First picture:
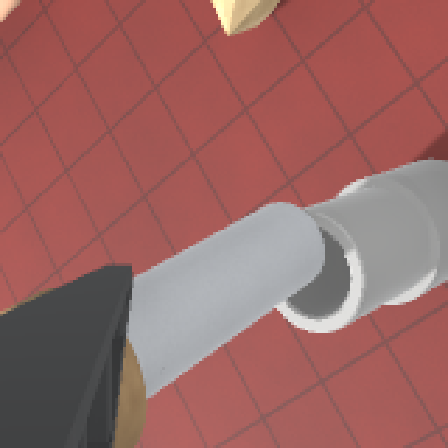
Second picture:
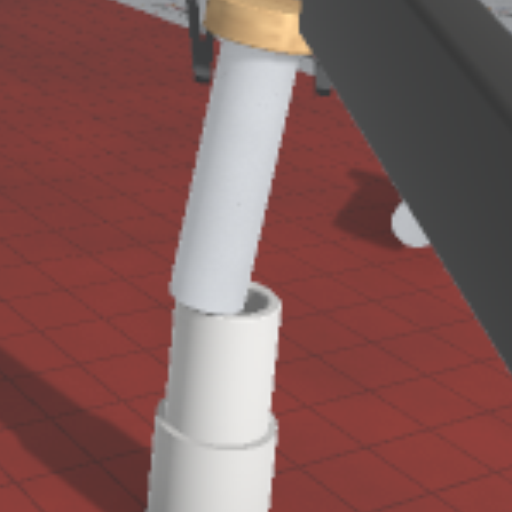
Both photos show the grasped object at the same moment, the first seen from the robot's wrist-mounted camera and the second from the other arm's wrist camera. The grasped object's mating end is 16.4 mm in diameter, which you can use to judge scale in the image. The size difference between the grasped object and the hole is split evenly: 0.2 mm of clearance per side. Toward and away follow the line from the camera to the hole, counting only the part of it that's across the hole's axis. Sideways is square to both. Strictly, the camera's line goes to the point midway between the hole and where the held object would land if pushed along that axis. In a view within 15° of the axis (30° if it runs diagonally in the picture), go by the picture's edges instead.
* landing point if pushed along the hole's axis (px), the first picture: (290, 242)
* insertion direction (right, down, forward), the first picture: [0.58, 0.00, 0.81]
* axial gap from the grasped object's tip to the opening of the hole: 1 mm
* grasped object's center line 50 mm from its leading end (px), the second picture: (254, 76)
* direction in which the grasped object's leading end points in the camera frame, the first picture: [0.56, -0.11, 0.82]

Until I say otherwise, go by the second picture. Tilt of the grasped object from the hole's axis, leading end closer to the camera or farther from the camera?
closer

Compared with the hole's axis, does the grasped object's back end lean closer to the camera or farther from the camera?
farther
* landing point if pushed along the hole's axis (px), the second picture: (206, 302)
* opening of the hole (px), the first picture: (310, 271)

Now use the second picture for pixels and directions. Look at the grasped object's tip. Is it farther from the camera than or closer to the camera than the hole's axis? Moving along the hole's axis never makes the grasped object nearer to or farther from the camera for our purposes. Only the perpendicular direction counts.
closer

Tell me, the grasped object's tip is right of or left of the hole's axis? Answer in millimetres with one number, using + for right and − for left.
-5

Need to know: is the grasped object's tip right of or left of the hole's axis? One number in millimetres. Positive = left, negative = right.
5
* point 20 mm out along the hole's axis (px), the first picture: (250, 298)
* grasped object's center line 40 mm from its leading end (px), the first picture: (157, 325)
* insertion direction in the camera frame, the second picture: [-0.07, 0.98, 0.17]
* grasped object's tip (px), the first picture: (287, 243)
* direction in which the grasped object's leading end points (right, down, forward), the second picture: [-0.19, 0.97, 0.15]
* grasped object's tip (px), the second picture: (206, 297)
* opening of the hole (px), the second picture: (228, 296)
